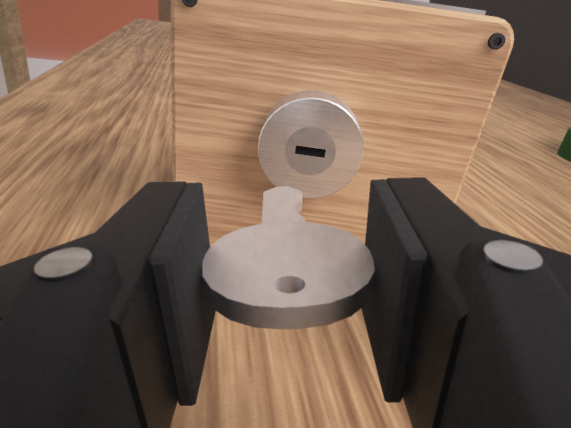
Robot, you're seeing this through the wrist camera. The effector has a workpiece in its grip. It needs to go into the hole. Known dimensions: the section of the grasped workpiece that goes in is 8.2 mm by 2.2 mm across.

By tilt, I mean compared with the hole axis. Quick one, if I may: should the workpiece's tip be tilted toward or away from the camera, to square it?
Toward
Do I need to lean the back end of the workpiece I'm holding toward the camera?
No.
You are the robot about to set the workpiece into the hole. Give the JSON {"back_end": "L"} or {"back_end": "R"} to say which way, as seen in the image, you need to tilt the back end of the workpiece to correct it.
{"back_end": "L"}
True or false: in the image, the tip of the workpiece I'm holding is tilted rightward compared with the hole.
False
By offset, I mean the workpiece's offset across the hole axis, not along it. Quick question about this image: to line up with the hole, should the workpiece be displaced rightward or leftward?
It should be displaced rightward.
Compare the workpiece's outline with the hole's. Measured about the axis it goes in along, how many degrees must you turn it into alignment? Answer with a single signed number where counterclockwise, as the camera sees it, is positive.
-8 degrees
